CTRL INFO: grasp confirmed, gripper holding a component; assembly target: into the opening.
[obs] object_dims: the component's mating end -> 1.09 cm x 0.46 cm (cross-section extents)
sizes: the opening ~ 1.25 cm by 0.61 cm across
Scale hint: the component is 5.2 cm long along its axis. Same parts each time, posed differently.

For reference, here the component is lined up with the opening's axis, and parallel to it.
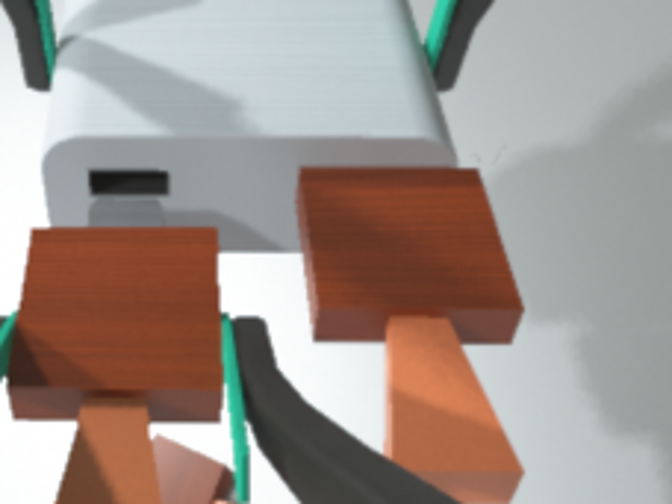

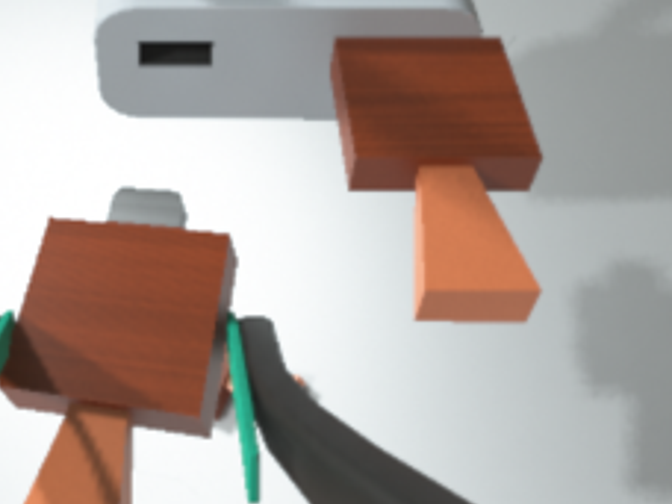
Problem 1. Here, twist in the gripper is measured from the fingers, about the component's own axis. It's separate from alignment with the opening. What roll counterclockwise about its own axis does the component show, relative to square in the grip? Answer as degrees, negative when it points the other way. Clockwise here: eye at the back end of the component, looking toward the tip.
10.7
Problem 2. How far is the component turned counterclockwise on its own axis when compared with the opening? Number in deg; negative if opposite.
10.1
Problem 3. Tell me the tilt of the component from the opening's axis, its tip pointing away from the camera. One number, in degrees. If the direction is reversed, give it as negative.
-6.4
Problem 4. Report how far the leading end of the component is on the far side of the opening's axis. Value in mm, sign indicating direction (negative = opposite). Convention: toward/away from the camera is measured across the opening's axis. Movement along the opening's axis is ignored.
2
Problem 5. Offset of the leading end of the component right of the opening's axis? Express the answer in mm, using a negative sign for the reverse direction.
-3
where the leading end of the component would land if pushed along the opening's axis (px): [156, 62]
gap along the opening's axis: 26 mm
